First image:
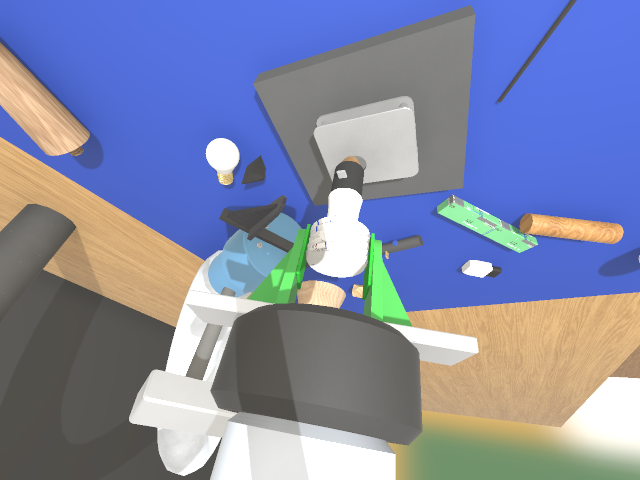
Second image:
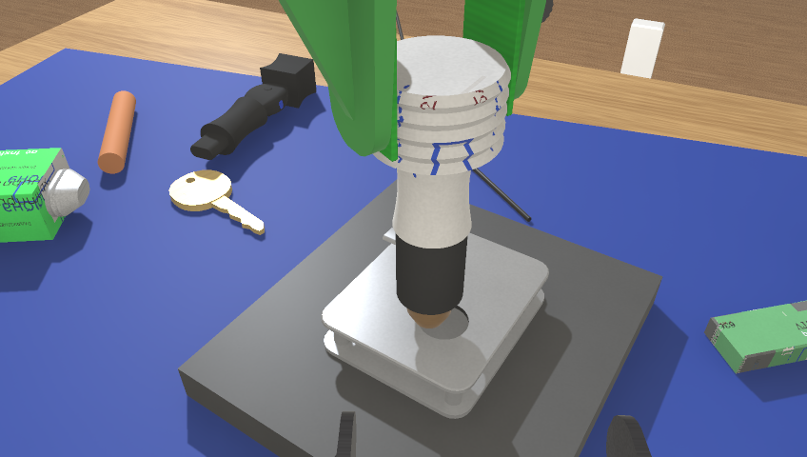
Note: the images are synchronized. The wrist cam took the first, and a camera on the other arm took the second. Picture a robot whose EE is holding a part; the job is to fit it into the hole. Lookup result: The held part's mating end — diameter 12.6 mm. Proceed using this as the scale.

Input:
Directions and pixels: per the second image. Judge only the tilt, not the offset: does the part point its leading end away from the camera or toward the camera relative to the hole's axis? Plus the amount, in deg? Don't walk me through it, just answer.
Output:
0.0°

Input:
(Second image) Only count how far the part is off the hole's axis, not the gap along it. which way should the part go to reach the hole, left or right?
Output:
right

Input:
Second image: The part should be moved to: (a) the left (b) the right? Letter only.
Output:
b
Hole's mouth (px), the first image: (355, 164)
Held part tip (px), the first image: (351, 161)
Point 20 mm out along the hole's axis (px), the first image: (352, 186)
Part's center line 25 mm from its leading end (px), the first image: (346, 188)
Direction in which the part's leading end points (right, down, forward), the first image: [0.16, -0.81, 0.56]
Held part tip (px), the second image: (428, 317)
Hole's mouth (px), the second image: (443, 320)
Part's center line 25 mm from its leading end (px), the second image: (431, 251)
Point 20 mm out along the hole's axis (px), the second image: (446, 268)
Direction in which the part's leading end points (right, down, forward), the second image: [0.00, 0.78, 0.63]
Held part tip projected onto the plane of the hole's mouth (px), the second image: (428, 319)
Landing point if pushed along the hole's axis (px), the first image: (351, 160)

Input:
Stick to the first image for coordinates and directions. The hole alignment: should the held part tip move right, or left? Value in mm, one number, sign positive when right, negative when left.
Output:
3.1
